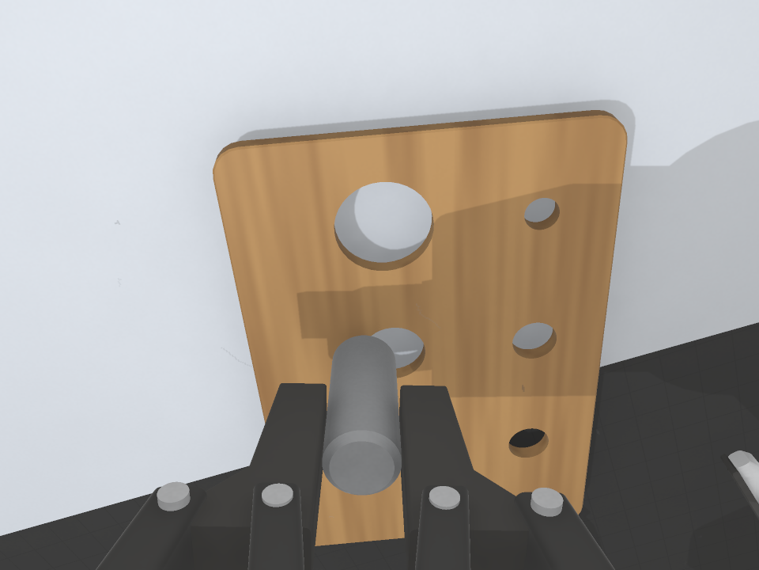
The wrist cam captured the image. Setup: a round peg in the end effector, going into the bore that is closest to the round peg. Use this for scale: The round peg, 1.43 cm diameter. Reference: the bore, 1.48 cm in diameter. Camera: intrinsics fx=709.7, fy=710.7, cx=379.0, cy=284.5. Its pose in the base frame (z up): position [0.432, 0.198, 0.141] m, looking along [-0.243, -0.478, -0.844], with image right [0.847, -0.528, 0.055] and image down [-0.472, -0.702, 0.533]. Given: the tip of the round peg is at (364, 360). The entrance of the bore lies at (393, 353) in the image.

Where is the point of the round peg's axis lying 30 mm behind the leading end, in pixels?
(362, 440)
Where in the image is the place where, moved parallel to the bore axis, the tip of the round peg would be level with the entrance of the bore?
(363, 350)
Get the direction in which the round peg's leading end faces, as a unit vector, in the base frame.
[-0.04, -0.15, -0.99]
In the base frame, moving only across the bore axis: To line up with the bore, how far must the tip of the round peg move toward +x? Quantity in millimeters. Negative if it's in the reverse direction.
+5.3
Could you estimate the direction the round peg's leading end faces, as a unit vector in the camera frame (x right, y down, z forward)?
[-0.01, -0.40, 0.92]
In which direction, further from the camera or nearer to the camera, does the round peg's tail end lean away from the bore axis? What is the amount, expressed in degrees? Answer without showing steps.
Nearer, 9°
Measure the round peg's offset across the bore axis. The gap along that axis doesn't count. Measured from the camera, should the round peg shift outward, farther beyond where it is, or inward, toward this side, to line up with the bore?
Outward
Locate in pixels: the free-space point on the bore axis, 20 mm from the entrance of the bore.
(400, 412)
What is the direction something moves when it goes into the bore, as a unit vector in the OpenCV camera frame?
[-0.06, -0.53, 0.84]
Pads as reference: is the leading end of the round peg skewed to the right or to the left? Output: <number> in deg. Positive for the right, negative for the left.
0
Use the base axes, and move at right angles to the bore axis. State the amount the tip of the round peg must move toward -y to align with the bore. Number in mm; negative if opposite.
+4.7
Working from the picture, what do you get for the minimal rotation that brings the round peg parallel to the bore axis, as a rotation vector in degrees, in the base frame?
[9, -2, 0]
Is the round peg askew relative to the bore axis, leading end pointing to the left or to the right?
Right
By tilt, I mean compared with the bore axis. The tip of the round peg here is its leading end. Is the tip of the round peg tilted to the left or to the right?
The tip is tilted to the right.
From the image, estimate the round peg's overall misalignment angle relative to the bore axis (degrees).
9°
